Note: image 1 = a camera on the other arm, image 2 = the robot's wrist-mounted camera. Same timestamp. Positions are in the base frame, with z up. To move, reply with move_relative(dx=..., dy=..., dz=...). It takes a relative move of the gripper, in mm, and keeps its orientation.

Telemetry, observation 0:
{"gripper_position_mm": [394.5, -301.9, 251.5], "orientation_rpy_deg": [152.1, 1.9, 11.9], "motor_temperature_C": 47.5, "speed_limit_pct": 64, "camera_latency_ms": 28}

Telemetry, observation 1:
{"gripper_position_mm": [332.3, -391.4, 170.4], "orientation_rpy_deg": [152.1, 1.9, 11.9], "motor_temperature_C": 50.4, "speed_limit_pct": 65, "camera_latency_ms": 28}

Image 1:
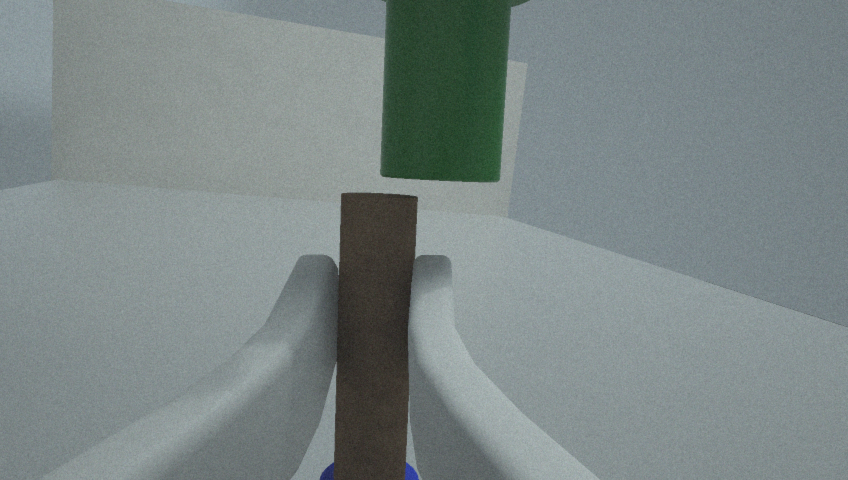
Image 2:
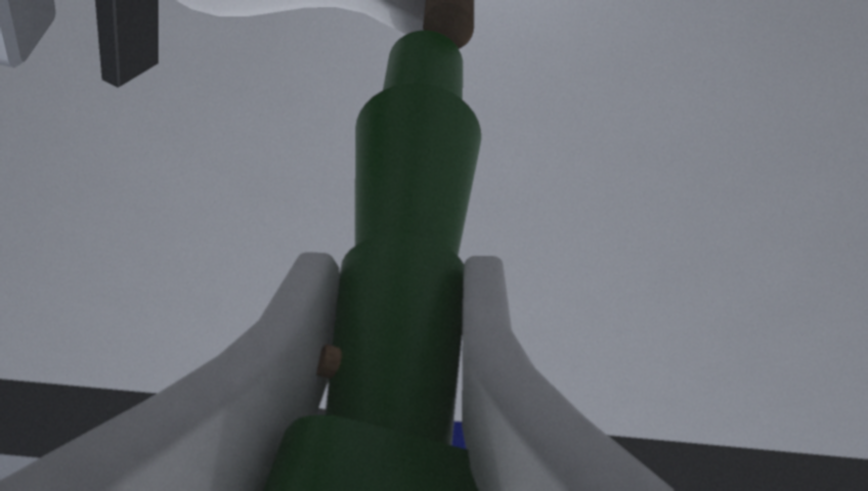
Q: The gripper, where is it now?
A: [332.3, -391.4, 170.4]
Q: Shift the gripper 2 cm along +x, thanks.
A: move_relative(dx=20.0, dy=0.0, dz=0.0)
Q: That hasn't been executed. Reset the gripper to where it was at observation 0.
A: move_relative(dx=62.2, dy=89.5, dz=81.1)
